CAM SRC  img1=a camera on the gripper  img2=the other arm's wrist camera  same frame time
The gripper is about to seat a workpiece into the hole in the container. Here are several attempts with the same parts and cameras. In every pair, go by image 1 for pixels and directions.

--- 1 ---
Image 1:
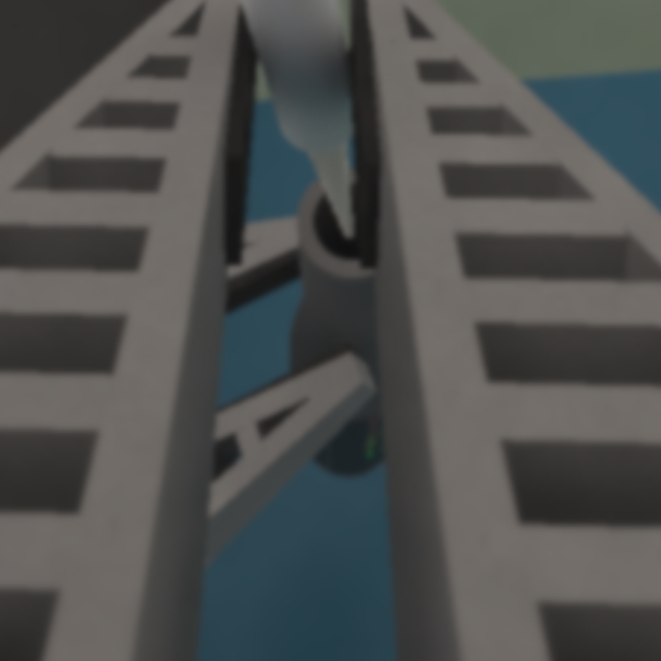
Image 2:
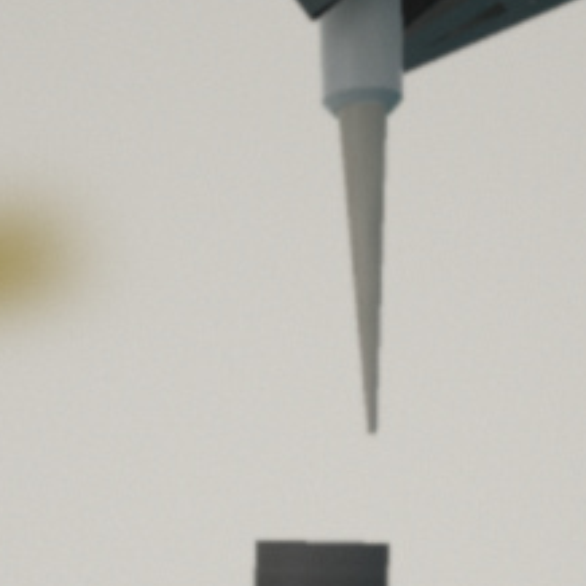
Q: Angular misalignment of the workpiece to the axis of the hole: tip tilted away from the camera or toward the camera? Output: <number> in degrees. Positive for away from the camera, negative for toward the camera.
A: -1
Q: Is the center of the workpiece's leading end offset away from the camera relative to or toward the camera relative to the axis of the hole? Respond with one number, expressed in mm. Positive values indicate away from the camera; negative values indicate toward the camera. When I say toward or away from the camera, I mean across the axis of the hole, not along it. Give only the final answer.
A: -5.8
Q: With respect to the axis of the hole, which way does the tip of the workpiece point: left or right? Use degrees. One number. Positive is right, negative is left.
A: 6
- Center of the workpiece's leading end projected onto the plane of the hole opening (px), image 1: (348, 264)

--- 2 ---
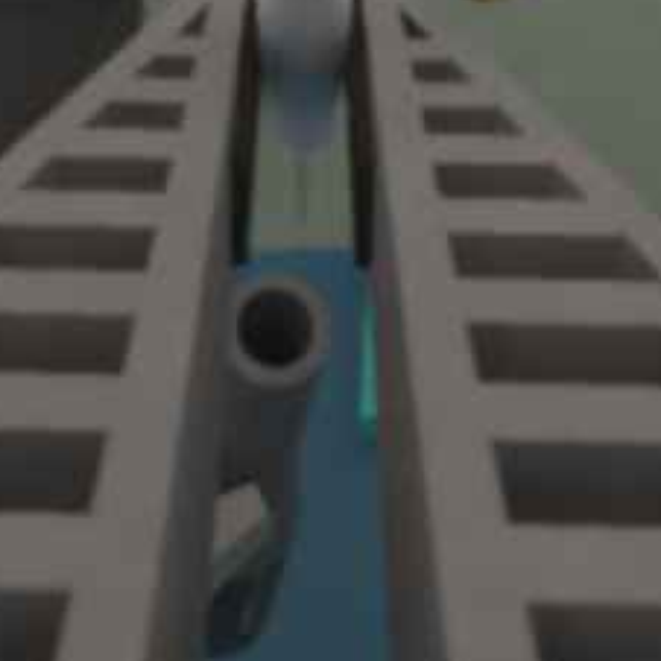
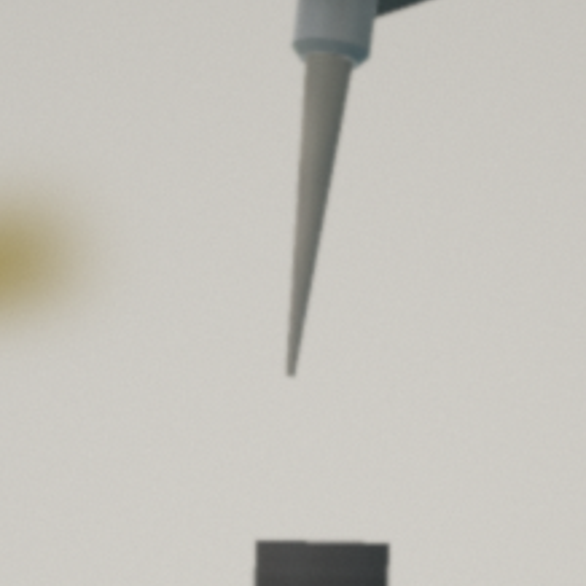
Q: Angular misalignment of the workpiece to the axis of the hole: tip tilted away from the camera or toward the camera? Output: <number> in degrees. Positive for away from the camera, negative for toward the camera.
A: 10
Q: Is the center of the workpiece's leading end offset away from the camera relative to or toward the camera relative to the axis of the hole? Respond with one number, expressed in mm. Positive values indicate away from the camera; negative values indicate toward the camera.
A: 5.3
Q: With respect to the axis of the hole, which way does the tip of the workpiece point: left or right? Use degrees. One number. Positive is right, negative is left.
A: 4
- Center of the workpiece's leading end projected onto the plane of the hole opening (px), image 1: (286, 291)

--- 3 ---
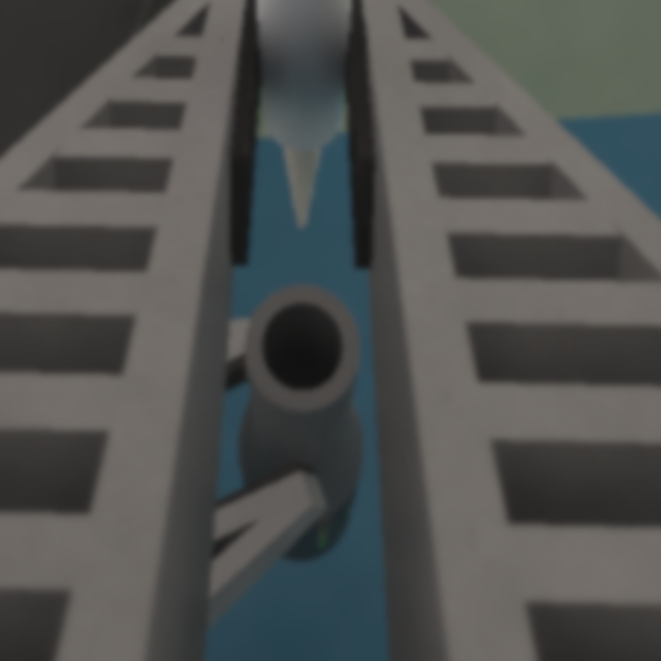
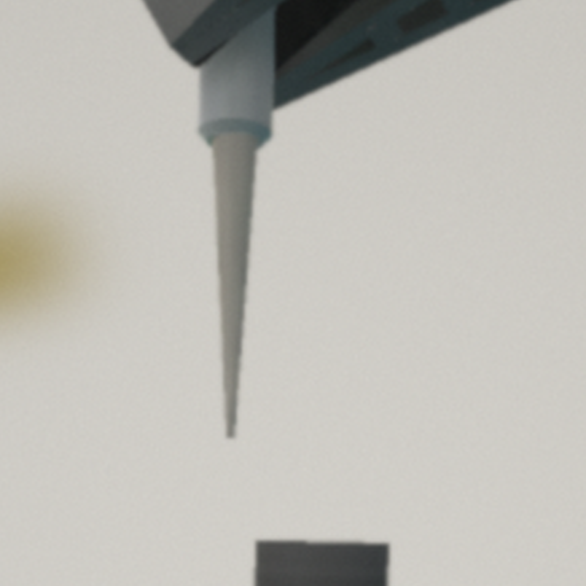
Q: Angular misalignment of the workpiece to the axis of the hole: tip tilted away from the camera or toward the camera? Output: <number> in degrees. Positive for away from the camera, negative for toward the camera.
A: 0
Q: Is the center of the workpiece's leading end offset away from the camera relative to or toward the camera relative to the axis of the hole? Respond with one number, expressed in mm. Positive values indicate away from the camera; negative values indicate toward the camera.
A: 11.7
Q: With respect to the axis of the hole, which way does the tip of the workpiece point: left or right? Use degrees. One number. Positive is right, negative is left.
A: 0
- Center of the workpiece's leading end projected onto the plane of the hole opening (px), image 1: (301, 253)
